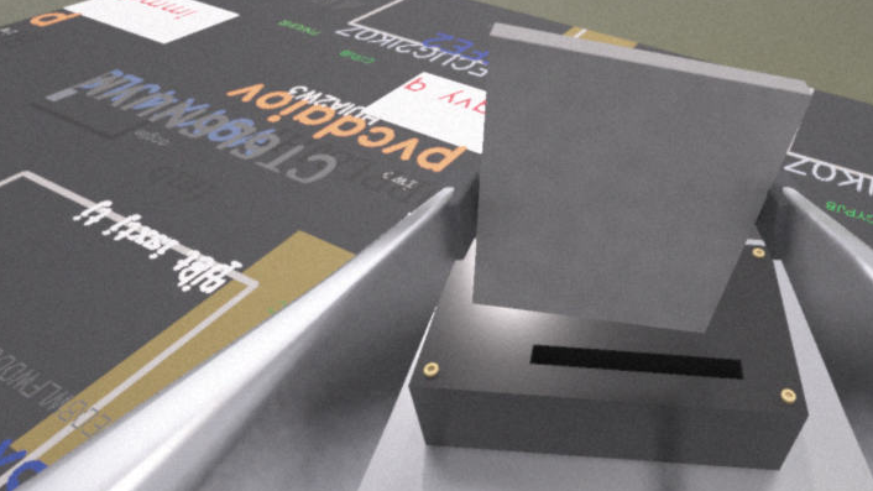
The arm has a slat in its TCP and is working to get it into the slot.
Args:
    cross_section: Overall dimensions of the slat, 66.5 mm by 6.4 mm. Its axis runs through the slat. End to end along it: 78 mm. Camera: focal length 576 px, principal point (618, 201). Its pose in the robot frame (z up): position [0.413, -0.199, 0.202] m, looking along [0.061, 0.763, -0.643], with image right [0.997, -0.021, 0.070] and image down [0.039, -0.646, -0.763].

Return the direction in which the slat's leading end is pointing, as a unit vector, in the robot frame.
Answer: [-0.13, -0.03, -0.99]
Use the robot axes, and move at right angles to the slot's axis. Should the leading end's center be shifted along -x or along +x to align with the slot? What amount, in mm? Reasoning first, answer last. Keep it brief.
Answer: Move right ≈ 15.4 mm, along [0.99, -0.11, 0.00]
Move to the far side ≈ 2.4 mm, along [0.11, 0.99, 0.00]
x: 15.4 × 0.99 + 2.4 × 0.11 = 15.5 mm
So: 15.5 mm +x
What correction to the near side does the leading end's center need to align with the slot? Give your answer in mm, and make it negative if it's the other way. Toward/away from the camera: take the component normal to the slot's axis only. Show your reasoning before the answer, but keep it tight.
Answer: Leading end at (591, 310), slot at (637, 361)
Gap along the axis ≈ 25.7 mm
Pushed straight in, it lands at (588, 362)
Its miss has a component of 6.5 px to the near side
Scale that way ≈ 2.7 px/mm
Offset = 6.5 / 2.7 = 2.4 mm
So: -2.4
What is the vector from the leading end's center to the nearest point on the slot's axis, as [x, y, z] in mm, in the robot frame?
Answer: [15.5, 0.7, 0.0]
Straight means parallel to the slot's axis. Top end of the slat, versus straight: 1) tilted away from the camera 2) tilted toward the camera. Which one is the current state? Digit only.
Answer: 1
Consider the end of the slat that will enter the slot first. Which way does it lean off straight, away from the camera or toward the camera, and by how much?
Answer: Toward the camera, 2°
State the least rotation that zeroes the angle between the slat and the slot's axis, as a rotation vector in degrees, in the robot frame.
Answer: [2, -7, 0]
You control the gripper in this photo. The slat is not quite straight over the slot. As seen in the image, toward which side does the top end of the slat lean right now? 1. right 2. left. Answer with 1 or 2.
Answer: 1
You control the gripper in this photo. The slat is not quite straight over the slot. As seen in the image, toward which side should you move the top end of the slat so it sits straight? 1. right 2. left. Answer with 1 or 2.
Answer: 2
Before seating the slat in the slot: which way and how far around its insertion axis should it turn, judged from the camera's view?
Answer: clockwise 2°
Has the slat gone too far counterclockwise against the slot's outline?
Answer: Yes
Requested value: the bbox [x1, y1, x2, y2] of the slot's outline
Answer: [529, 344, 744, 379]
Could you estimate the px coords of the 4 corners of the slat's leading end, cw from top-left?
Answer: (476, 286), (701, 316), (704, 333), (472, 304)
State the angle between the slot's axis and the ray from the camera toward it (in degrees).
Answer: 35
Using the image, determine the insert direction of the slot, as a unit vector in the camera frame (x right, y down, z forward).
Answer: [-0.07, 0.76, 0.64]
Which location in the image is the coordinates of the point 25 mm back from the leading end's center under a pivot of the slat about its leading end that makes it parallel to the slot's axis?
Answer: (595, 248)
